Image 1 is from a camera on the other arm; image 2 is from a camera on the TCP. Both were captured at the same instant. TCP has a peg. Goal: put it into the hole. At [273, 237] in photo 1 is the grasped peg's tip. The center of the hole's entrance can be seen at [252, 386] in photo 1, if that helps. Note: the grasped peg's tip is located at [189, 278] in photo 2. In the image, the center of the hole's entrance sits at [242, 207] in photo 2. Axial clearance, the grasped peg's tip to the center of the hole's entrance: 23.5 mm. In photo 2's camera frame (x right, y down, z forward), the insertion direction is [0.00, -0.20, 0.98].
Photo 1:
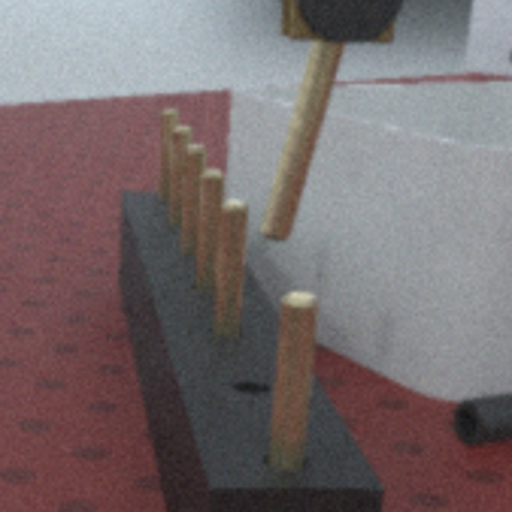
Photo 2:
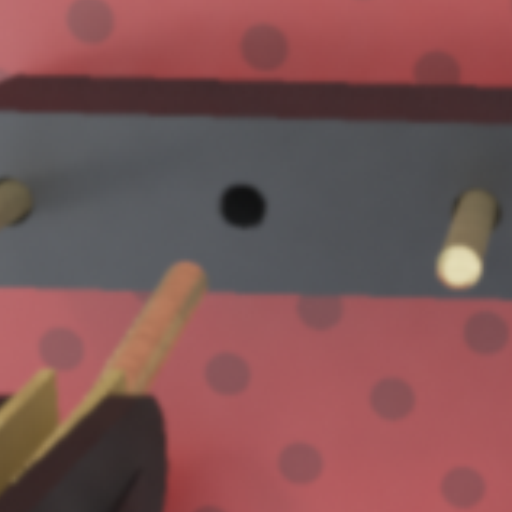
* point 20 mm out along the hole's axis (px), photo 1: [262, 261]
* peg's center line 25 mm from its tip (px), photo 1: [321, 67]
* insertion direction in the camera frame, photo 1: [-0.04, 0.92, 0.38]
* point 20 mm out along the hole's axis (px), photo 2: [197, 255]
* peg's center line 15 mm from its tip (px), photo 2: [143, 353]
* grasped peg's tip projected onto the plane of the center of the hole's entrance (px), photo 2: [243, 219]
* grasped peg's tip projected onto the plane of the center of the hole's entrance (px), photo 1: [261, 386]

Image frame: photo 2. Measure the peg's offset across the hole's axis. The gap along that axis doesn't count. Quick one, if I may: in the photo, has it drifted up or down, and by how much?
Down, 1.5 mm

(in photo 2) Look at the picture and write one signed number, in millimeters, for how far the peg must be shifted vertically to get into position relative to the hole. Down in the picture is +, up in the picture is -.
-1.5 mm

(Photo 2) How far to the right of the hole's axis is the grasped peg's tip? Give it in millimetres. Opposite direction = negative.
0.0

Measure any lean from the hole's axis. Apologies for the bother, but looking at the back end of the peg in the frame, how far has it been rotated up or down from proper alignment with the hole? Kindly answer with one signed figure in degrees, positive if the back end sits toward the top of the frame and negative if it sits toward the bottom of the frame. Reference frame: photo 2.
-11°

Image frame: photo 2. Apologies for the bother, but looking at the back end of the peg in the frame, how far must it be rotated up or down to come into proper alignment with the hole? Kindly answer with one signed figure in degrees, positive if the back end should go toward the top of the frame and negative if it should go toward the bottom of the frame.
+11°

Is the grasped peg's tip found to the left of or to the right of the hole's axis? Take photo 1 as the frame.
right

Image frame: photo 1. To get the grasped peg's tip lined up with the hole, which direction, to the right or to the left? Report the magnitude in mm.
left, 1.4 mm
